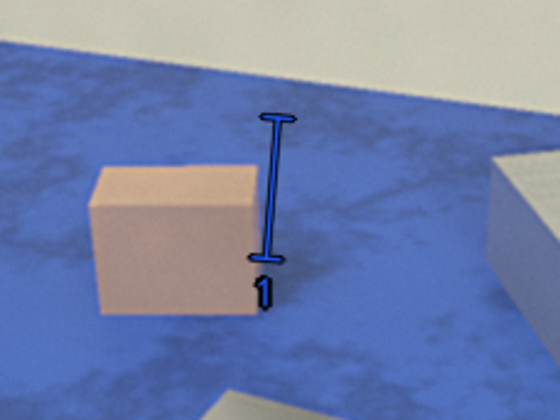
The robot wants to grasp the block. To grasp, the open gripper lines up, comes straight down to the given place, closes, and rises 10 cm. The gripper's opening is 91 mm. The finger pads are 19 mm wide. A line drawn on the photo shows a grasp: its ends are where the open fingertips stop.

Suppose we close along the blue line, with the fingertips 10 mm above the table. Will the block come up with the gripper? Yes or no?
No
